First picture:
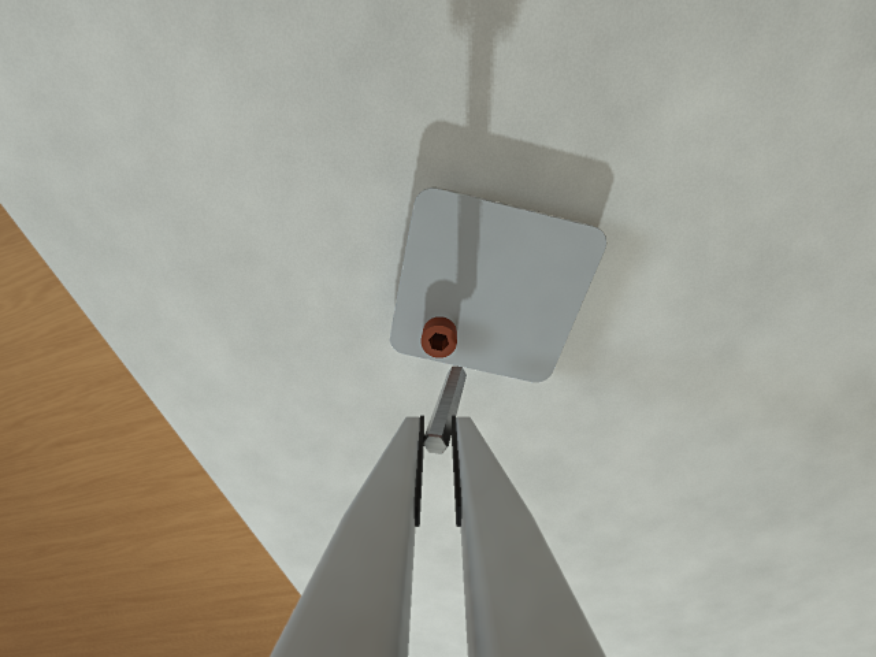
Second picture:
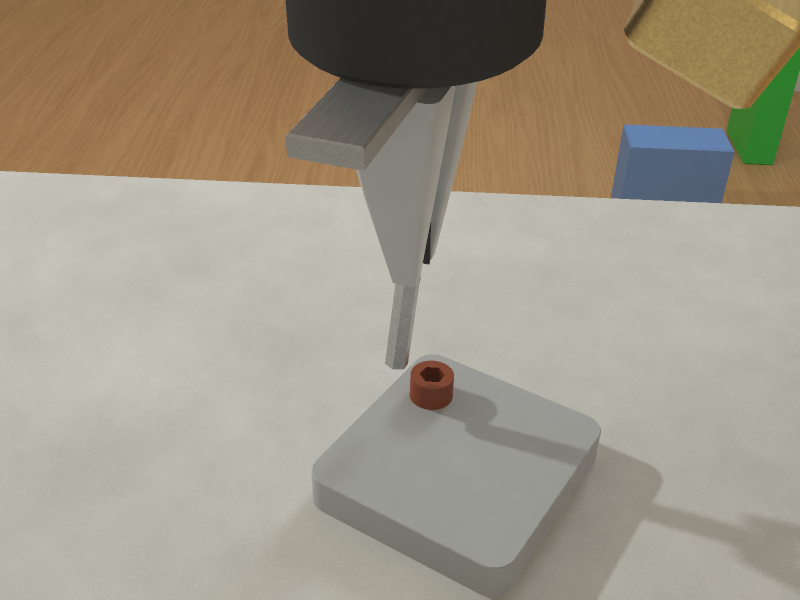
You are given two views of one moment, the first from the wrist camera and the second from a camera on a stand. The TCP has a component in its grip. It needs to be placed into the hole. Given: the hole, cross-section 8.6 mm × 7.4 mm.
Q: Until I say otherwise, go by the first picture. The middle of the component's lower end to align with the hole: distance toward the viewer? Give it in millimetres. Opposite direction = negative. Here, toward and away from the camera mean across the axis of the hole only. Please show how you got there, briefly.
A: The first picture: tip at (457, 373), hole at (438, 342)
The second picture: tip at (396, 364), hole at (432, 374)
Let g be the gap along the axis, d the offset away from the first picture's camera, and s the offset to the right in the first picture
s ≈ 7.8 mm
In the first picture it looks 11.5 mm out along the axis: 0.44 g + 0.9 d - 0.06 s = 11.5
In the second picture it looks 2.4 mm out along the axis: 0.76 g + 0.19 d - 0.61 s = 2.4
Solving: g = 6.9 mm, d = 9.9 mm
Answer: 9.9
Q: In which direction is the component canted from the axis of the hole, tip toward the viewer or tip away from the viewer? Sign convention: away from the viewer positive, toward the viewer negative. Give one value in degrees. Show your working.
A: Tip at (457, 373)
30 mm back along its center line: (442, 419)
If it were straight, that would be at (457, 423)
The difference has a component of 3.1 px toward the viewer
At about 2.57 px/mm, that's 3.1 / 2.57 = 1.2 mm
Its back end leans asin(1.2 / 30) = 2° that way, so its tip points away from the viewer
Answer: 2
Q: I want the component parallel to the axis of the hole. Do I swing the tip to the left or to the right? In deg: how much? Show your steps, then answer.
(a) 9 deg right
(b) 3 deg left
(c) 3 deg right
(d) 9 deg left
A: Tip at (457, 373)
30 mm back along its center line: (442, 419)
If it were straight, that would be at (457, 423)
The difference has a component of 15.2 px to the left
At about 3.21 px/mm, that's 15.2 / 3.21 = 4.7 mm
Its back end leans asin(4.7 / 30) = 9° that way, so its tip points to the right
Answer: d
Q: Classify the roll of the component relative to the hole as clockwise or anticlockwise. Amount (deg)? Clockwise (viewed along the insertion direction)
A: Anticlockwise, 13 deg
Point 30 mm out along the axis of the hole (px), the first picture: (434, 383)
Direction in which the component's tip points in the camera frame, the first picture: [0.20, -0.35, 0.91]
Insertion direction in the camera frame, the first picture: [0.05, -0.40, 0.91]
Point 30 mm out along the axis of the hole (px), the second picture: (436, 301)
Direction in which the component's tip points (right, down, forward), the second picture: [-0.12, 0.88, 0.47]
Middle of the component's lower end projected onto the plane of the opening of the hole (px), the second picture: (395, 380)
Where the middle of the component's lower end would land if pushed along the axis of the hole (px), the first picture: (457, 364)
